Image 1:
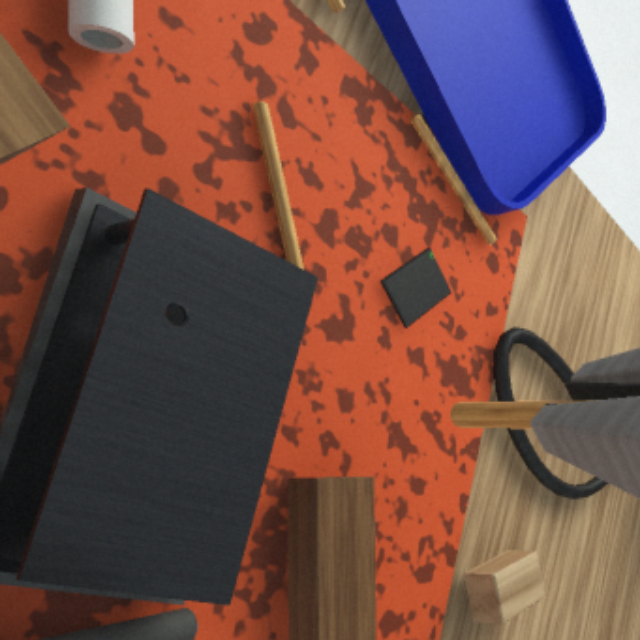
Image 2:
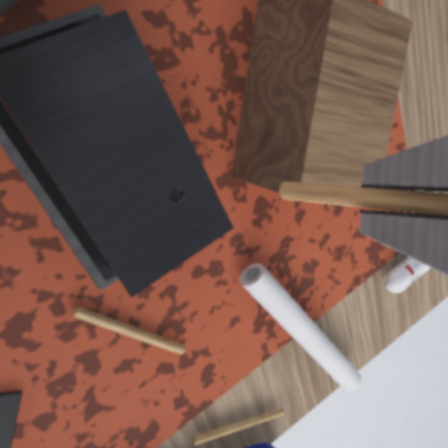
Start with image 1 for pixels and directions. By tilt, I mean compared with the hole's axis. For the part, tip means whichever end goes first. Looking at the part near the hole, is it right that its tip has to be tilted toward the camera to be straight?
Yes
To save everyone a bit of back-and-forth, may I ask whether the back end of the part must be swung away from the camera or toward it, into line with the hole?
Away
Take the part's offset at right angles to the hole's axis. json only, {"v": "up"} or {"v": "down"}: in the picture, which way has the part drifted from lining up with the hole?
{"v": "down"}
